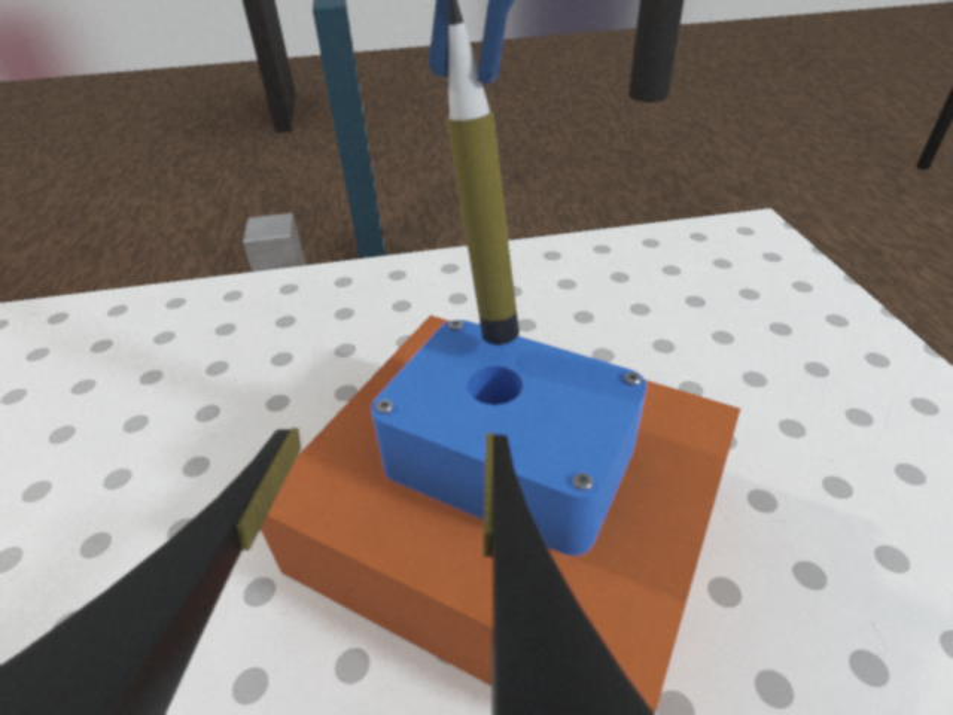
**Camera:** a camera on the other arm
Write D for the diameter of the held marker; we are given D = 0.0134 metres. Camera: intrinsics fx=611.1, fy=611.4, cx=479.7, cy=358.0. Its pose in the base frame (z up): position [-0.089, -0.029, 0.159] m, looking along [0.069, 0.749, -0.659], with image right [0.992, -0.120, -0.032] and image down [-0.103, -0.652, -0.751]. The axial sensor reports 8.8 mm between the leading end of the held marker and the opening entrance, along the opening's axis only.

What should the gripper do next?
Tilt the held marker's upper end 6° to the right and 7° toward the viewer, pivoting on its leading end. Move the held marker 2.4 mm to the left and 15.5 mm toward the viewer. Then guide it straight in.
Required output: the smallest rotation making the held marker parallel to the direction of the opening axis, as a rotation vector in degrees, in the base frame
[8, 5, 0]
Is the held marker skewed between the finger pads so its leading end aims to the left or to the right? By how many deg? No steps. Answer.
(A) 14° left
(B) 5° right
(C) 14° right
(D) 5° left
C
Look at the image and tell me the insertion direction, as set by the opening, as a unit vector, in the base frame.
[0.00, 0.00, -1.00]
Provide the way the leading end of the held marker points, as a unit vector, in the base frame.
[0.09, -0.13, -0.99]
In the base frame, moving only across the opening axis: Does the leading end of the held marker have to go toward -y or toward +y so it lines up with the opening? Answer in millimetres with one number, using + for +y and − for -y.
-15.0
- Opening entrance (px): (495, 384)
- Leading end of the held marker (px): (501, 336)
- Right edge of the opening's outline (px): (522, 384)
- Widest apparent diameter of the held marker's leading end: 32 px
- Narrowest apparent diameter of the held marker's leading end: 17 px
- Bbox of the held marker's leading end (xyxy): [485, 327, 517, 345]
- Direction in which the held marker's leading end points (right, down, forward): [0.14, 0.82, 0.56]
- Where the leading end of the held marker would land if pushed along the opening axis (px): (501, 355)
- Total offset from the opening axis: 15.6 mm
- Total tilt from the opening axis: 9°
